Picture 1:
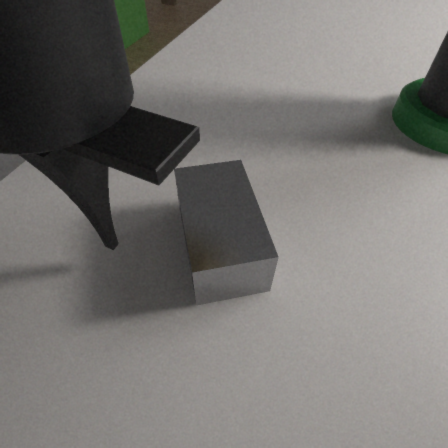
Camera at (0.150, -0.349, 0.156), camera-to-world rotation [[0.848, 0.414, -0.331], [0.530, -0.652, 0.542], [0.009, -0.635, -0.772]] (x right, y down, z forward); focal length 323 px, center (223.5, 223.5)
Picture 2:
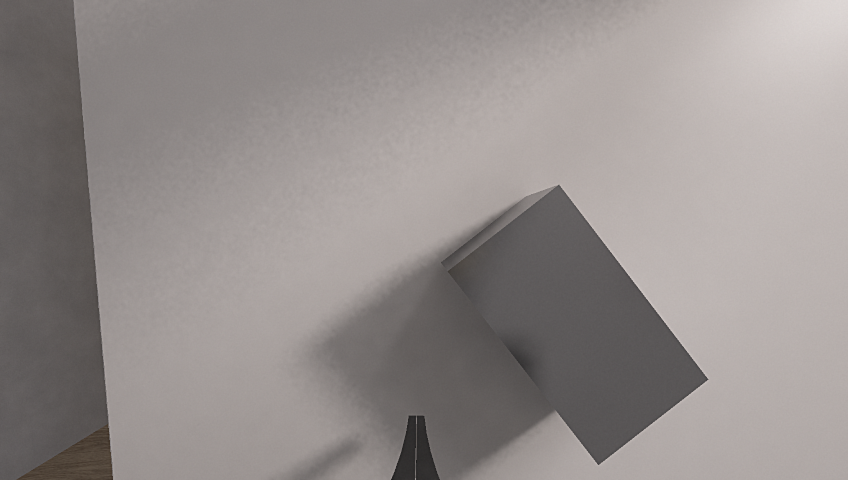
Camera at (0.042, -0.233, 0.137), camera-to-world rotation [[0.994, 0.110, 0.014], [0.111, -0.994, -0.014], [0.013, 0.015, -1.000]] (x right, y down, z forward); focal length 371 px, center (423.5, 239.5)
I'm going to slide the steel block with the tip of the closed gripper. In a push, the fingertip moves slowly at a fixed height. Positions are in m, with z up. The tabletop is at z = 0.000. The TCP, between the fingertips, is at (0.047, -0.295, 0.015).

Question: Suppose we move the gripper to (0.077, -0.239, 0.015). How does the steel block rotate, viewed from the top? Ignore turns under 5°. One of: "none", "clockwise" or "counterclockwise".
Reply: clockwise

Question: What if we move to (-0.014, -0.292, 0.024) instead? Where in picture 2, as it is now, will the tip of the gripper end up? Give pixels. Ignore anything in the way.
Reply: (218, 405)

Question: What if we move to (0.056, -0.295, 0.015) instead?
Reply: (441, 423)
